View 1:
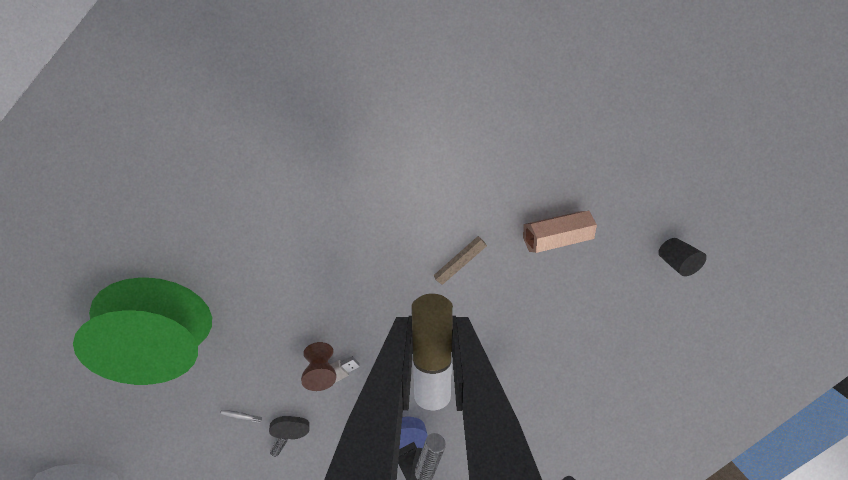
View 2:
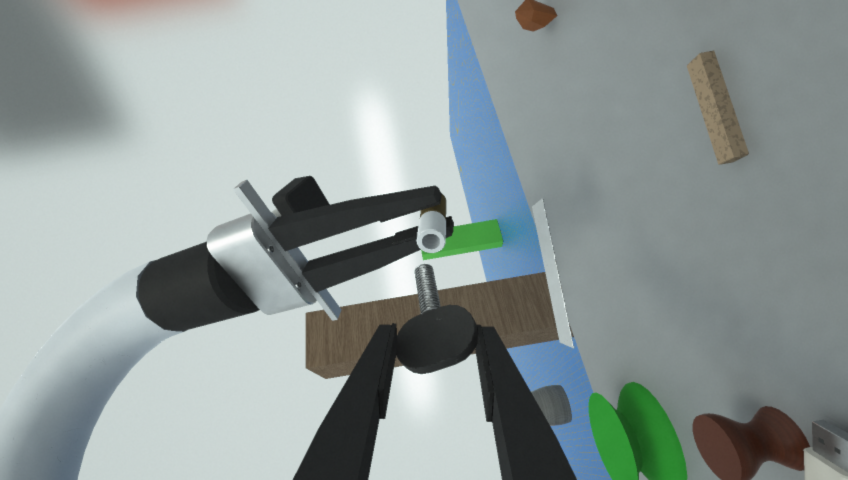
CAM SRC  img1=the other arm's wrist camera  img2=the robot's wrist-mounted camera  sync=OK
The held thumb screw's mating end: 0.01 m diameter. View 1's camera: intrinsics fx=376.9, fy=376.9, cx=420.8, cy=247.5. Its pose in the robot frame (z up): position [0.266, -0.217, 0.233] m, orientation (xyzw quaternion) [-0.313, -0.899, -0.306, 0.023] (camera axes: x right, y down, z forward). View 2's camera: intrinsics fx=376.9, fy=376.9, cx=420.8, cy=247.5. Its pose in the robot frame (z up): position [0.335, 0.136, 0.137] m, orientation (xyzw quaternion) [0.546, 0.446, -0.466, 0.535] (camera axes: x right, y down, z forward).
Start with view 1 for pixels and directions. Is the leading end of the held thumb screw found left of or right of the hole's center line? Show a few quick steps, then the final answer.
Tip at [436, 442], hole at [432, 396]
Gap along the axis ≈ 27.1 mm
Pushed straight in, it lands at [436, 399]
Its miss has a component of 3.6 px right
Scale that way ≈ 2.23 px/mm
Offset = 3.6 / 2.23 = 1.6 mm
=> Right
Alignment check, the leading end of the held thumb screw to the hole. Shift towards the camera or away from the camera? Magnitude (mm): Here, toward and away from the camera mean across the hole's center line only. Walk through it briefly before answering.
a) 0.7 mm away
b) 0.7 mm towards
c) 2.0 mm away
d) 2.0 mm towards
View 1: tip at [436, 442], hole at [432, 396]
View 2: tip at [423, 269], hole at [431, 241]
Let g be the gap along the axis, d the offset away from view 1's camera, and s the offset to the right in view 1
s ≈ 1.6 mm
In view 1 it looks 20.3 mm out along the axis: 0.7 g - 0.72 d = 20.3
In view 2 it looks -2.5 mm across the axis (right is positive): 0.89 d - 0.45 s = -2.5
Solving: g = 26.9 mm, d = -2.0 mm
=> c
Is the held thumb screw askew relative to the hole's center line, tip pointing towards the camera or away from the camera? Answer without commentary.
Towards
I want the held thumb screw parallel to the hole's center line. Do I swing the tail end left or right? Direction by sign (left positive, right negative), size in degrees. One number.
-13
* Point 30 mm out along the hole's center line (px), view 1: [432, 442]
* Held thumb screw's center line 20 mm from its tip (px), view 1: [427, 465]
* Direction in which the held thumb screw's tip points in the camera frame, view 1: [0.20, -0.84, -0.51]
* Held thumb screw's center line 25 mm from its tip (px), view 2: [430, 309]
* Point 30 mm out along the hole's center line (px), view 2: [428, 274]
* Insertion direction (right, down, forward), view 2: [0.07, -0.57, 0.82]
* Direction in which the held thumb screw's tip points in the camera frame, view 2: [-0.12, -0.69, 0.72]
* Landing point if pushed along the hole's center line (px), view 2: [426, 240]
